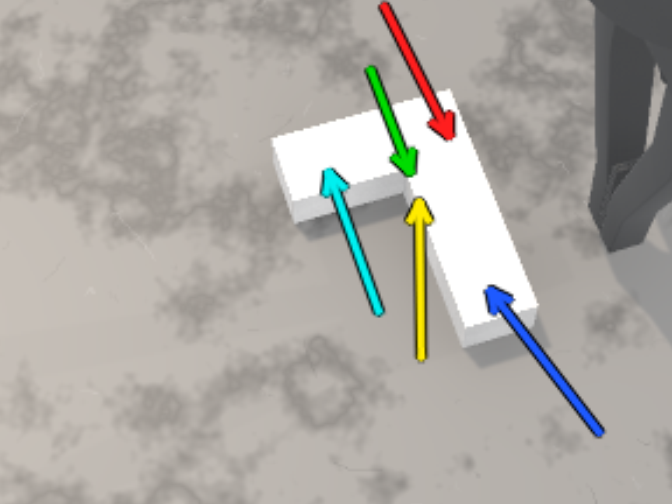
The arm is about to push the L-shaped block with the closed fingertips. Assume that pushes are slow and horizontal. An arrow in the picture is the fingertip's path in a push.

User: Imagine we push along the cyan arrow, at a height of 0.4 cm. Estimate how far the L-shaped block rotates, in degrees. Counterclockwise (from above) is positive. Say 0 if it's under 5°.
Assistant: -24
